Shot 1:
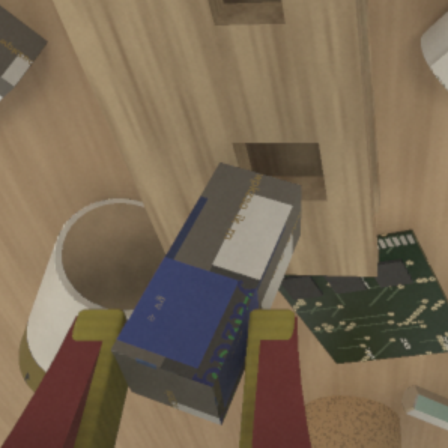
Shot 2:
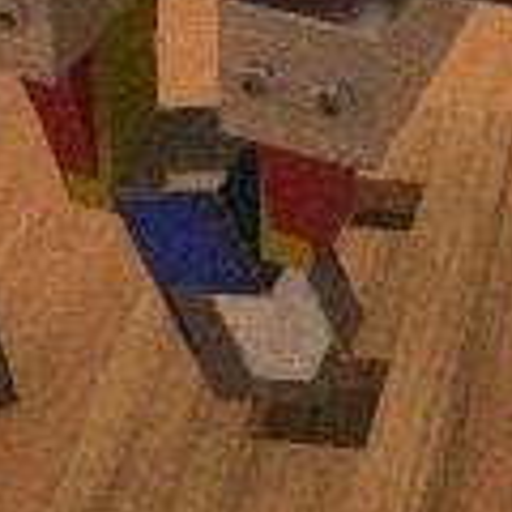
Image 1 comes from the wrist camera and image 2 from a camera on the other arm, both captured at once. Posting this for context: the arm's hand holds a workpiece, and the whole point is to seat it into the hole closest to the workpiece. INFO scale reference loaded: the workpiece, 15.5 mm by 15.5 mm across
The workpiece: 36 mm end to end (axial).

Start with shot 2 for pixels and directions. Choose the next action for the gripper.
Swing the workpiece's tail end 12 degrees right and 3 degrees toward the camera, pivoting on its tip. Turn it 9 degrees counterclockwise, as seen from its tail end. Move the workpiece 2 mm right and 1 mm toward the camera. Then guide it straight in.

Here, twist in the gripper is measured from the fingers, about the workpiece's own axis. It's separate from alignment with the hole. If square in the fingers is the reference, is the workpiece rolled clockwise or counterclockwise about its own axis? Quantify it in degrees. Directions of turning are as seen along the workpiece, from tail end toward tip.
Counterclockwise, 1 degree
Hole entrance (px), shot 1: [281, 172]
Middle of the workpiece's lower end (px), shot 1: [262, 199]
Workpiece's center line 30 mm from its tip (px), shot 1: [186, 353]
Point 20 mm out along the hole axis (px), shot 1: [263, 261]
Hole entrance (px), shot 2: [316, 398]
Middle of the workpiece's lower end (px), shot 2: [291, 359]
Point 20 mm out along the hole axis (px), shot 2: [297, 285]
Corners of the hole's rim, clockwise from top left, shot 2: [271, 350], [391, 360], [365, 450], [239, 437]
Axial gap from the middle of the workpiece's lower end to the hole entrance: 7 mm
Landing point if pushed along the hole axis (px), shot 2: [297, 395]
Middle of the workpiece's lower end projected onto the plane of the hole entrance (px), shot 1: [268, 172]
